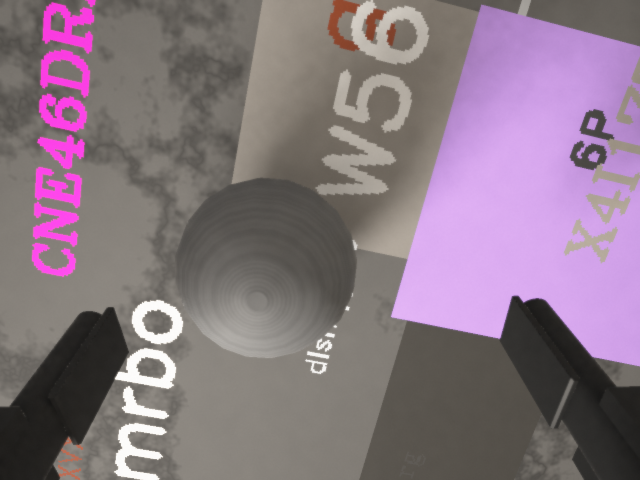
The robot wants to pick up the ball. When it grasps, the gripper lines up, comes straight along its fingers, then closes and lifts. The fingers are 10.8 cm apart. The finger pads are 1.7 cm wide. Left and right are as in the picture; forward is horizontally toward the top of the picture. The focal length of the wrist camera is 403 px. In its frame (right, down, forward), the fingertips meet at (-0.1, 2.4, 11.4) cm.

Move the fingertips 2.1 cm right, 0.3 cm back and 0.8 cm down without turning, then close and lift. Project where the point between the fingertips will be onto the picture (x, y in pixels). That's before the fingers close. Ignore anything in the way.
(384, 320)

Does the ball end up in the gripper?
No.
